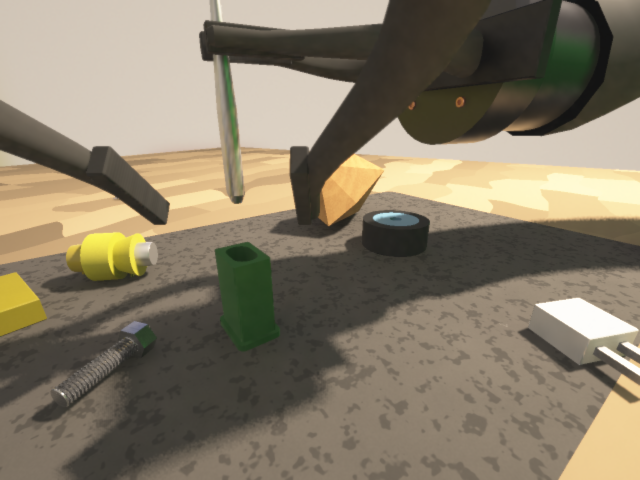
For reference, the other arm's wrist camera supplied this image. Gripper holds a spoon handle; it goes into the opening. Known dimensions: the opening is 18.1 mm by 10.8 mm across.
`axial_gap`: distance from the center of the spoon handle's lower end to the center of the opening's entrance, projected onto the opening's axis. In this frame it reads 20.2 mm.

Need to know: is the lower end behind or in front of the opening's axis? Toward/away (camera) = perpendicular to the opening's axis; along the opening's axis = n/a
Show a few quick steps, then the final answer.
Lower end at (236, 201), opening at (241, 253)
Gap along the axis ≈ 20.2 mm
Pushed straight in, it lands at (241, 244)
Its miss has a component of 8.8 px away from the viewer
Scale that way ≈ 0.84 px/mm
Offset = 8.8 / 0.84 = 10.5 mm
Answer: Behind
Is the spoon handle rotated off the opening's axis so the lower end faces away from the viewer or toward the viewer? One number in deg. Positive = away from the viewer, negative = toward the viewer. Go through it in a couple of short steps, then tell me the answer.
If it were straight, the spoon handle would be seen about 77° from end-on
It's seen about 77° from end-on
Its top leans 77 - 77 = 0°
Answer: 0
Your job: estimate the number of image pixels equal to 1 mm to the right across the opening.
2.4
